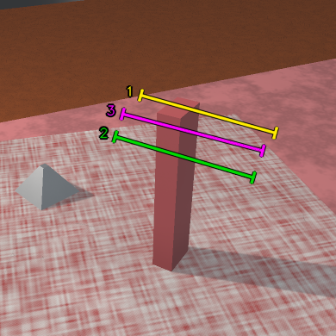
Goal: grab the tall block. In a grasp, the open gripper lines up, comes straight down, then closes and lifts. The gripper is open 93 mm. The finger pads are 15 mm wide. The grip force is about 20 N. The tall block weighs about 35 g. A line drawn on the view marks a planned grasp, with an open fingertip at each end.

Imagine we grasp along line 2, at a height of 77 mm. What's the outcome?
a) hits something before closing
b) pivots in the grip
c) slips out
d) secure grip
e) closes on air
d
